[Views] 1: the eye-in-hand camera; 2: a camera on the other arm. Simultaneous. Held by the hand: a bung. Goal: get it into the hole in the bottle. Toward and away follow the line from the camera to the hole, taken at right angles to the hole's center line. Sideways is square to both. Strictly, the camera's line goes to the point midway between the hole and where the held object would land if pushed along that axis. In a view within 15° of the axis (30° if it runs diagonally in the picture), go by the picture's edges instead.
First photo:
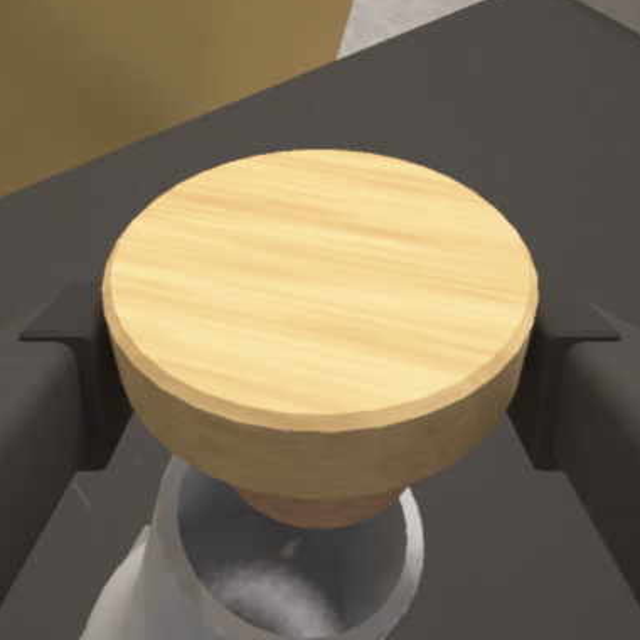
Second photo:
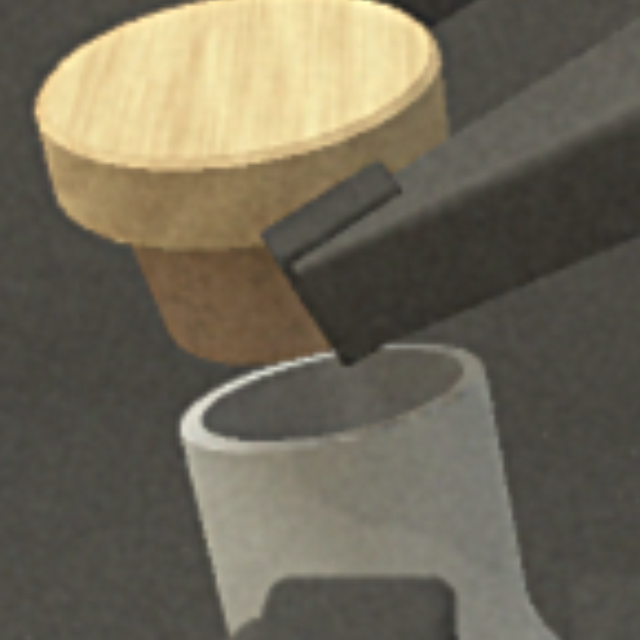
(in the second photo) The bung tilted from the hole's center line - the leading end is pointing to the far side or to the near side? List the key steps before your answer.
If it were straight, the bung would be seen about 76° from end-on
It's seen about 60° from end-on
Its tail end leans 76 - 60 = 16° to the near side, so its leading end points to the far side
=> Far side

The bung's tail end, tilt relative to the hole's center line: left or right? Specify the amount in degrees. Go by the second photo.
Right, 2°

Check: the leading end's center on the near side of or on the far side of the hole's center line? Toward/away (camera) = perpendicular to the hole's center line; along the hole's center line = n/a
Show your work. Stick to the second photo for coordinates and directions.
The second photo: leading end at [279, 304], hole at [332, 392]
The first photo: leading end at [320, 432], hole at [296, 510]
Let g be the gap along the axis, d the offset away from the second photo's camera, and s the offset to the right in the second photo
s ≈ -4.1 mm
In the second photo it looks 12.1 mm out along the axis: 0.96 g + 0.28 d = 12.1
In the first photo it looks -1.6 mm across the axis (right is positive): 0.98 d + 0.21 s = -1.6
Solving: g = 12.8 mm, d = -0.8 mm
=> Near side
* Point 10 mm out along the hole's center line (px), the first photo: [314, 471]
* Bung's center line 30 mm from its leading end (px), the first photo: [320, 261]
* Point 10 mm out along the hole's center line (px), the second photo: [316, 317]
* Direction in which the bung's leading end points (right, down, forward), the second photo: [0.09, 0.82, 0.56]
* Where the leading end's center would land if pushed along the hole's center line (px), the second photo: [300, 401]
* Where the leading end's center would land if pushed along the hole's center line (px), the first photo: [296, 484]

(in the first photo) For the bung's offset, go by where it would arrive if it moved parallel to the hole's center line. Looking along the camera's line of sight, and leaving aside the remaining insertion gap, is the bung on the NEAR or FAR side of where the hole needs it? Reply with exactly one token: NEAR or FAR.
FAR

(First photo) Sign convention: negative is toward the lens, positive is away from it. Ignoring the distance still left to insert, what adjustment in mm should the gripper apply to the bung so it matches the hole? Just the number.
-3.9
